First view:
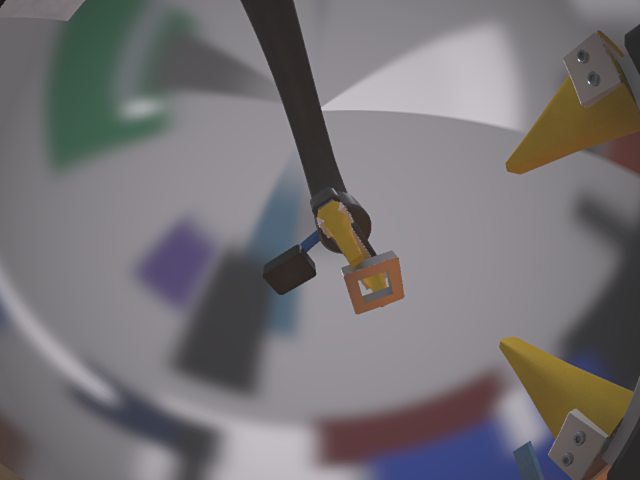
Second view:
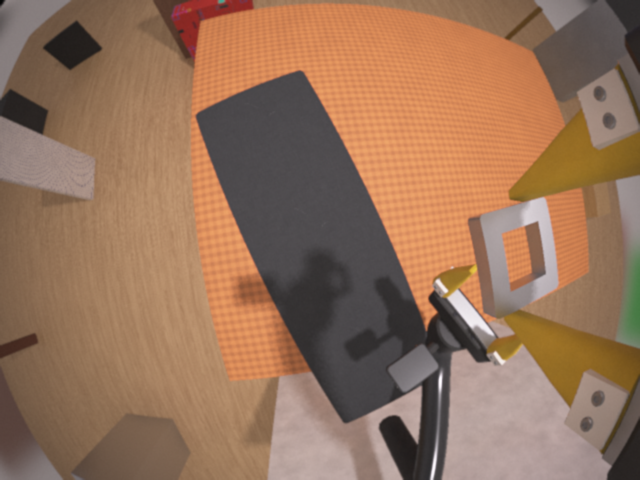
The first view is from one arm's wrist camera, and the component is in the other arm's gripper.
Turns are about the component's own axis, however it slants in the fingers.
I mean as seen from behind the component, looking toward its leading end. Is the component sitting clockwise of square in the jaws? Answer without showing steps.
No
